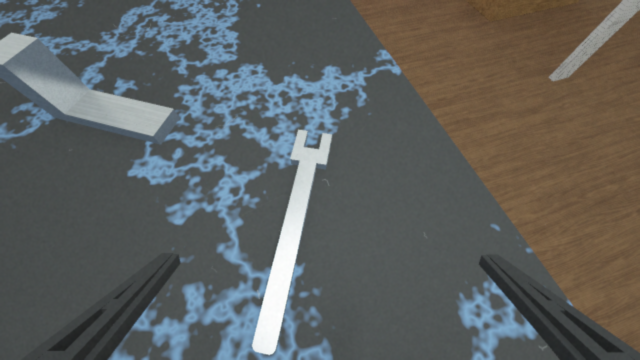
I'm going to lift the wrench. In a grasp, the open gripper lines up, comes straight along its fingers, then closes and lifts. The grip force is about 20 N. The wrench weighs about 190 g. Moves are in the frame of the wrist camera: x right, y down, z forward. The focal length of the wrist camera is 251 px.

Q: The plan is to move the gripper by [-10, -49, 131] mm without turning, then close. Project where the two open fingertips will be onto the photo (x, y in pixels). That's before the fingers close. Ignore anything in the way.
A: [251, 155] and [372, 156]

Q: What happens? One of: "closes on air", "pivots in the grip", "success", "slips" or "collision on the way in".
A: slips

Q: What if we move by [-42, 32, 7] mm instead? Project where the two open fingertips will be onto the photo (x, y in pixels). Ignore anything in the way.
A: [79, 337] and [357, 338]

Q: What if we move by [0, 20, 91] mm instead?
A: [251, 246] and [398, 246]

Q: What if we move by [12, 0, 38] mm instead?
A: [245, 234] and [454, 235]

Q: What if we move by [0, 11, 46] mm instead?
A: [227, 252] and [425, 252]

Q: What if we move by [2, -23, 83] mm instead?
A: [251, 187] and [405, 187]

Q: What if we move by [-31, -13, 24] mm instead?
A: [141, 212] and [377, 213]

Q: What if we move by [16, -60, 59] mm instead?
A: [262, 124] and [442, 125]

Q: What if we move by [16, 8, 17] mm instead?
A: [239, 264] and [490, 265]
